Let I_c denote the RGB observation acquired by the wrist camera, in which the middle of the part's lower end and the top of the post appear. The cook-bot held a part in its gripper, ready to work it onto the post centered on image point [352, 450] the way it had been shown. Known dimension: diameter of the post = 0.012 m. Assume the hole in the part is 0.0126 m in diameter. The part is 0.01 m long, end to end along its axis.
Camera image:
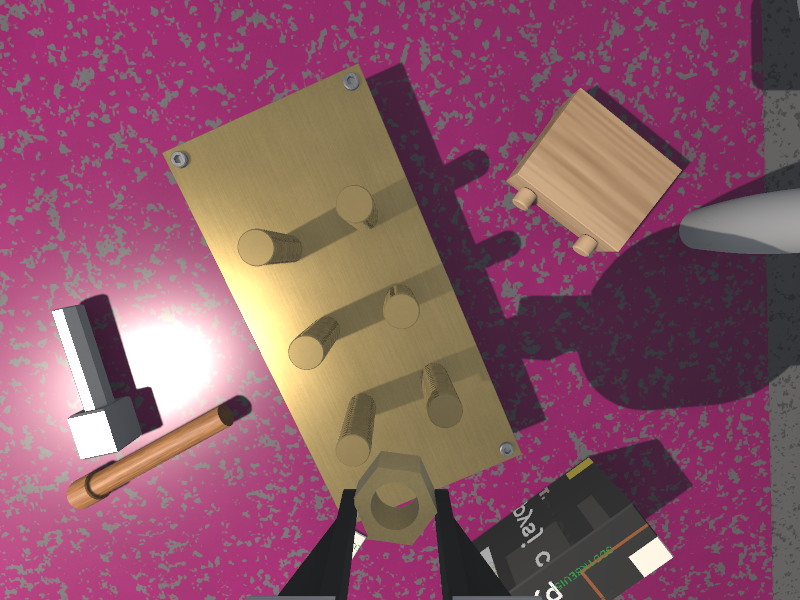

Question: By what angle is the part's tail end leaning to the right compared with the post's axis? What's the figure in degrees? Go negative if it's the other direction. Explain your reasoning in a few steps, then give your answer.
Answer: Leading end at [396, 485]
10 mm back along its center line: [394, 505]
If it were straight, that would be at [397, 509]
The difference has a component of 2.8 px to the left
At about 3.85 px/mm, that's 2.8 / 3.85 = 0.7 mm
Its tail end leans asin(0.7 / 10) = 4° that way, so its leading end points to the right
Final answer: -4

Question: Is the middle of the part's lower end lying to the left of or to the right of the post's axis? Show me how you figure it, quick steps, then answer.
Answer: Leading end at [396, 485], post at [352, 450]
Gap along the axis ≈ 17.7 mm
Pushed straight on, it lands at [396, 453]
Its miss has a component of 43.6 px to the right
Scale that way ≈ 3.01 px/mm
Offset = 43.6 / 3.01 = 14.5 mm
Final answer: right

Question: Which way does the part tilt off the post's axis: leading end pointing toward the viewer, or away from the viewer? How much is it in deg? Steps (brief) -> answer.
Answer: Leading end at [396, 485]
10 mm back along its center line: [394, 505]
If it were straight, that would be at [397, 509]
The difference has a component of 3.0 px toward the viewer
At about 3.58 px/mm, that's 3.0 / 3.58 = 0.8 mm
Its tail end leans asin(0.8 / 10) = 5° that way, so its leading end points away from the viewer
Final answer: away, 5 degrees

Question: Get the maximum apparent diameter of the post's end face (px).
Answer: 35 px

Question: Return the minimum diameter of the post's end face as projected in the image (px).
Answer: 32 px

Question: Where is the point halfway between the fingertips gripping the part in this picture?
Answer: [395, 495]

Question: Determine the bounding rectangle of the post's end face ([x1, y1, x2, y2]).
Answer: [335, 434, 370, 467]

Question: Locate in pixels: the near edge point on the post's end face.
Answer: [354, 434]

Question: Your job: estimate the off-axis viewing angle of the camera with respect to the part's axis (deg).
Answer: 28 degrees

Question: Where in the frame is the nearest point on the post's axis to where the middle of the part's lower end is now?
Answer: [346, 483]

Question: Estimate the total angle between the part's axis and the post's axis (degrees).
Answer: 6 degrees
